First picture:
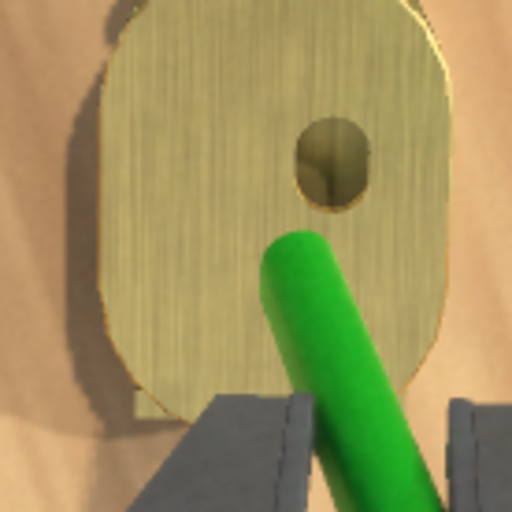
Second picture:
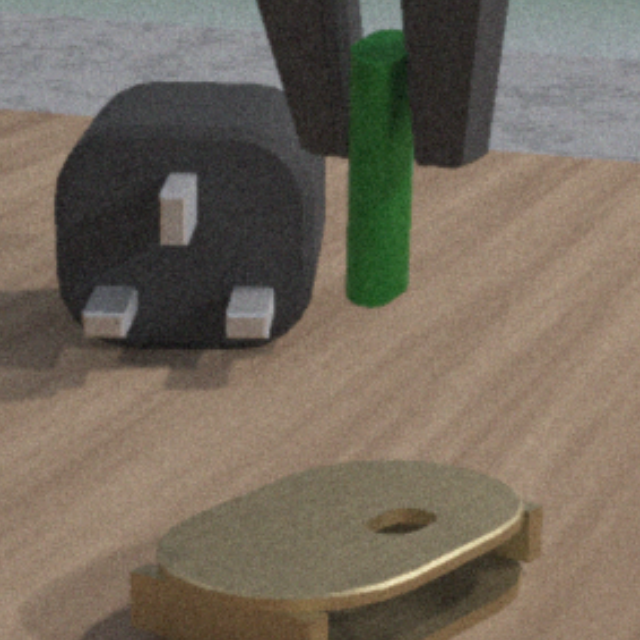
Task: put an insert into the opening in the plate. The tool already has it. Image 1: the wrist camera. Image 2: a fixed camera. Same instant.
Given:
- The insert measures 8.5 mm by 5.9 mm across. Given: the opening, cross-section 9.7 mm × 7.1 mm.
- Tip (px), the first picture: (295, 274)
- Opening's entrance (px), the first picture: (332, 165)
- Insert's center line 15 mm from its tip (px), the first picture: (343, 393)
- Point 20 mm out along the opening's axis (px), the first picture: (336, 232)
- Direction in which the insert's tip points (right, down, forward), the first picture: [-0.28, -0.47, 0.84]
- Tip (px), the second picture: (377, 288)
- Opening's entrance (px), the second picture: (401, 521)
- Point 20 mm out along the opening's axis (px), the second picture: (402, 365)
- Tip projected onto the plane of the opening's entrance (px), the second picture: (376, 516)
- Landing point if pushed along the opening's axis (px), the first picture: (296, 169)
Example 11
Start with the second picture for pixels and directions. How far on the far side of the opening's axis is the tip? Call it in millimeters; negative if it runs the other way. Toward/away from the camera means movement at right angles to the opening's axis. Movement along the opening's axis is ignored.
1.7
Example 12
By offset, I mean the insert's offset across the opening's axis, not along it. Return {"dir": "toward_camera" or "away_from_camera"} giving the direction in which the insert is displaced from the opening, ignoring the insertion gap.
{"dir": "away_from_camera"}
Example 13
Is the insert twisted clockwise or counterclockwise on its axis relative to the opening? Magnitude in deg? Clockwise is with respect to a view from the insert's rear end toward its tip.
0°
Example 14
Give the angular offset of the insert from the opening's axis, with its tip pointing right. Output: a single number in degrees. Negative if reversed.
-1
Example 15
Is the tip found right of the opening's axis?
No
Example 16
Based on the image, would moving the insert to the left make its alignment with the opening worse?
Yes
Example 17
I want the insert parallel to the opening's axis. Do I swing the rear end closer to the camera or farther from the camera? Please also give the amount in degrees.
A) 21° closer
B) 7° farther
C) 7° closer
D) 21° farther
D
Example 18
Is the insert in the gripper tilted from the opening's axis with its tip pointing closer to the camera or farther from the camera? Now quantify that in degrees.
21° farther
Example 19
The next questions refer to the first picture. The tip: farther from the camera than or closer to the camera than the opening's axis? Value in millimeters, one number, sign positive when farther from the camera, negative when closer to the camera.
0.3
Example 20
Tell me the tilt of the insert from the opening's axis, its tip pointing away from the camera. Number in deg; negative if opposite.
-17
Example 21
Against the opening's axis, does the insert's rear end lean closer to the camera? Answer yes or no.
No
